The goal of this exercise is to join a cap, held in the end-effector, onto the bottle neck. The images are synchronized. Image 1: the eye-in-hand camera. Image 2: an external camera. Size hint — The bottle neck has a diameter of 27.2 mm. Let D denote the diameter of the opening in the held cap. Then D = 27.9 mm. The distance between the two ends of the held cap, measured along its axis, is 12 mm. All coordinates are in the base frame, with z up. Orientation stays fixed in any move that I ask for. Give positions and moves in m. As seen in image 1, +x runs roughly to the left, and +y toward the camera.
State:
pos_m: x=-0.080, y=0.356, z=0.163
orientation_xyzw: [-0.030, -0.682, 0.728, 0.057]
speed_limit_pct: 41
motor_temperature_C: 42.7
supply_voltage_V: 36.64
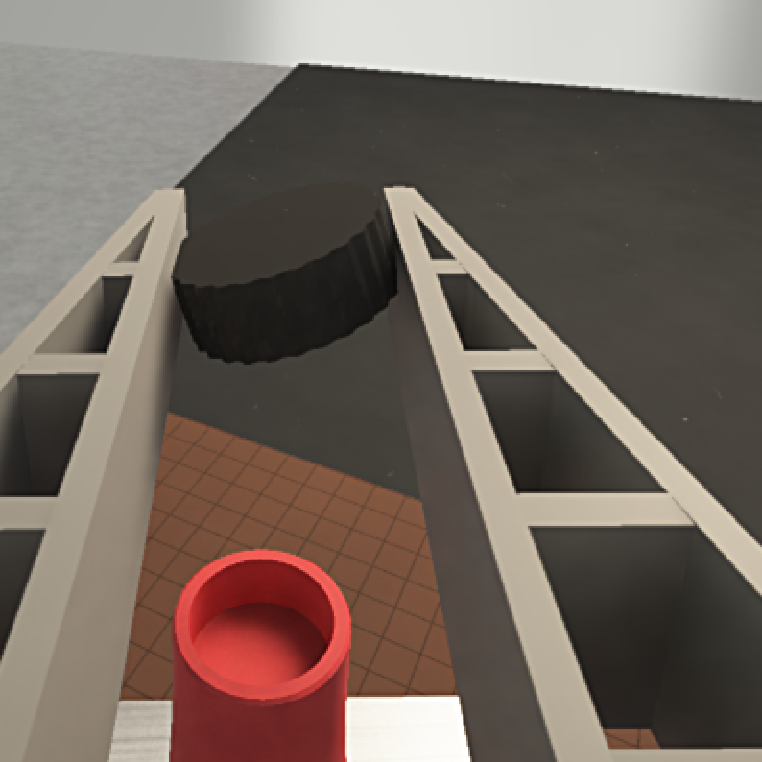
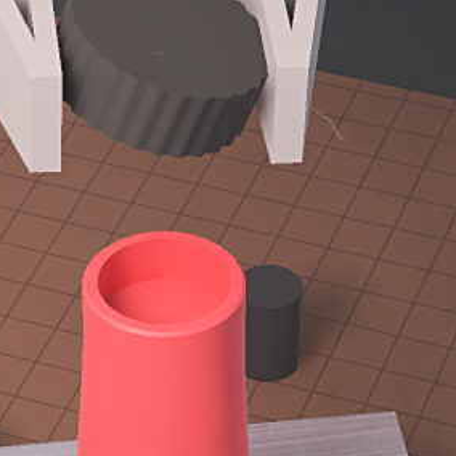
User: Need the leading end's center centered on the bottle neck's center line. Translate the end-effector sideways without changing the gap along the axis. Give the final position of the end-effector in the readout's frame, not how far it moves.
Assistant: x=-0.075, y=0.366, z=0.163

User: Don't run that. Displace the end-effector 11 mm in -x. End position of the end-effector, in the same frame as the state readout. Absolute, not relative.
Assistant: x=-0.091, y=0.356, z=0.163
